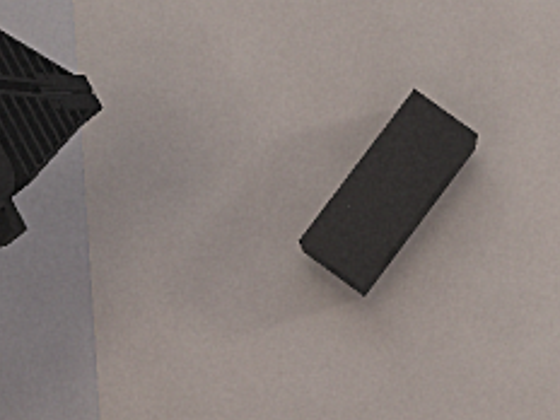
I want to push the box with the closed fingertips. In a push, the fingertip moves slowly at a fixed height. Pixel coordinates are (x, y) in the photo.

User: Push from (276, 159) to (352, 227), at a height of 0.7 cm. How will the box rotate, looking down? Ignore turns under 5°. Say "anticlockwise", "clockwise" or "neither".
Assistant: anticlockwise
